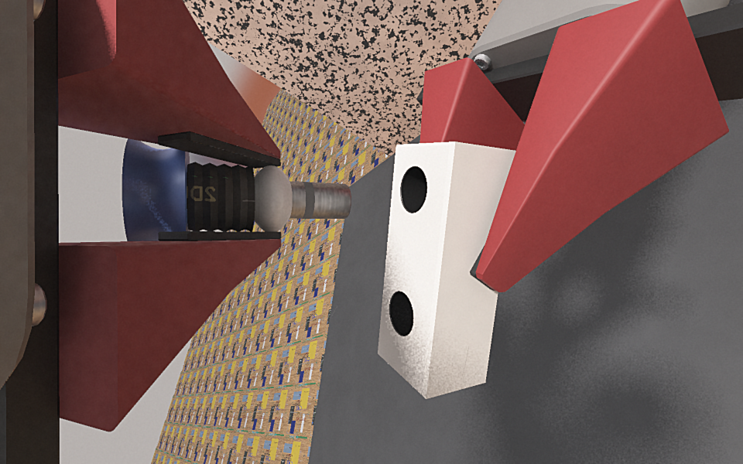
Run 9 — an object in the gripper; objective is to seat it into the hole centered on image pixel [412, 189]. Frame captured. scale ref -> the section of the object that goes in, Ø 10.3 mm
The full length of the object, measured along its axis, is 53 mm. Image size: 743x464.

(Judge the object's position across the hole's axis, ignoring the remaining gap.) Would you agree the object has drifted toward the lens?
No

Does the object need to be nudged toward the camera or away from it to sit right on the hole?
Toward it

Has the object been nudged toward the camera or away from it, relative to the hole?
Away from it

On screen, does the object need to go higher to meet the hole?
Yes

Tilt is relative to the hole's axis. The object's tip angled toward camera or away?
toward

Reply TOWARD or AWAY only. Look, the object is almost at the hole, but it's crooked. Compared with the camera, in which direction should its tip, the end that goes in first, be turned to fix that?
AWAY

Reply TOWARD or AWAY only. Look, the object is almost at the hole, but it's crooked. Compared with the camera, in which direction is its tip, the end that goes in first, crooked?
TOWARD
